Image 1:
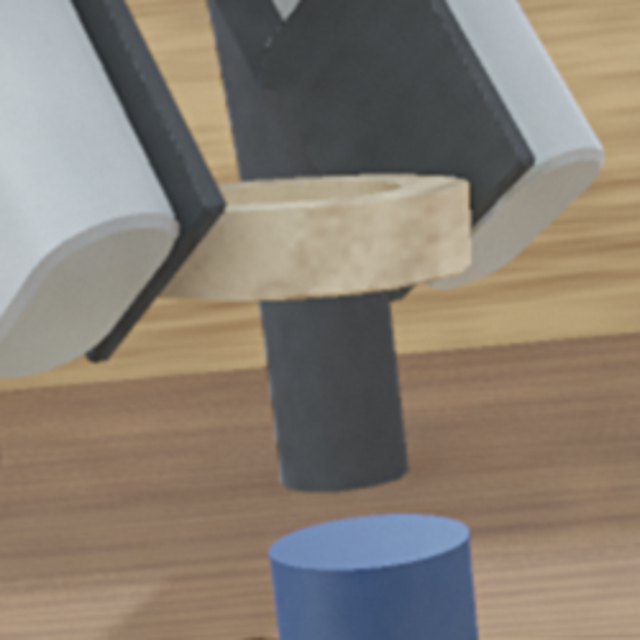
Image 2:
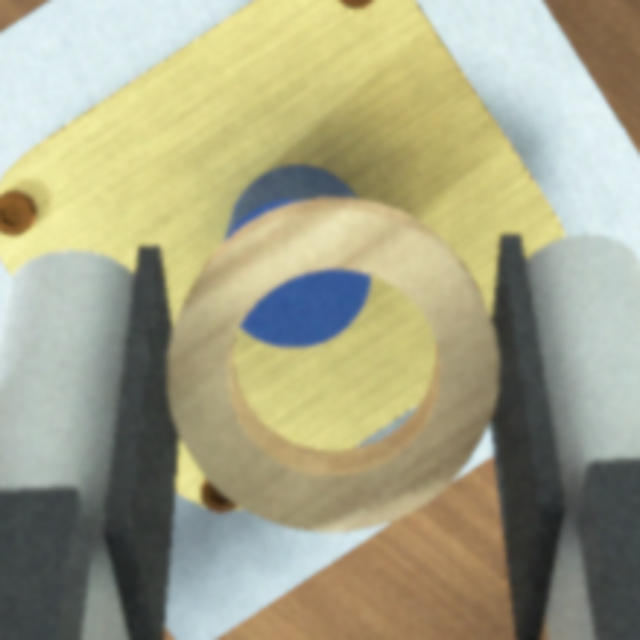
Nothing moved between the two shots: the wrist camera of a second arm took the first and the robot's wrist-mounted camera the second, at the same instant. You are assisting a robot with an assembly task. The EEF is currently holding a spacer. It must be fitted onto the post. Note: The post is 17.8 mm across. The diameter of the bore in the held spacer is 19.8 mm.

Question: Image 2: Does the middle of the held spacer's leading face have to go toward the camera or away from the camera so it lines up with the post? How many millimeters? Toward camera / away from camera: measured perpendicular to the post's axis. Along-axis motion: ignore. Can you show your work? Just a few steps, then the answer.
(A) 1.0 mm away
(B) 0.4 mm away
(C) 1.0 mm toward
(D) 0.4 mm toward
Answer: Image 2: leading end at (335, 352), post at (294, 274)
Image 1: leading end at (290, 273), post at (368, 540)
Let g be the gap along the axis, d the offset away from image 2's camera, and s the offset to the right in image 2
s ≈ 4.6 mm
In image 2 it looks 7.3 mm out along the axis: 0.27 g + 0.96 d - 0.05 s = 7.3
In image 1 it looks 23.2 mm out along the axis: 0.97 g + 0.2 d - 0.15 s = 23.2
Solving: g = 24.4 mm, d = 1.0 mm
=> C
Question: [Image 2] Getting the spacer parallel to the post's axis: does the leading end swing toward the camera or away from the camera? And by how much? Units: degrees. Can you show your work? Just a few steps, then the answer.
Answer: If it were straight, the spacer would be seen about 19° from end-on
It's seen about 16° from end-on
Its rear end leans 19 - 16 = 3° toward the camera, so its leading end points away from the camera
=> toward, 3°
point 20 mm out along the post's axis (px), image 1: (345, 317)
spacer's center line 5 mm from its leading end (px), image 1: (287, 215)
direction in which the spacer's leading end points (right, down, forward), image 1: [0.06, 0.99, 0.16]
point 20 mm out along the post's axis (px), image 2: (290, 328)
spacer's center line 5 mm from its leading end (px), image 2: (335, 367)
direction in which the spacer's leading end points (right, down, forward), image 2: [-0.09, -0.11, 0.99]
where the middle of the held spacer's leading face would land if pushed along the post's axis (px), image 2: (334, 283)
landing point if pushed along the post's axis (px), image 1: (320, 551)
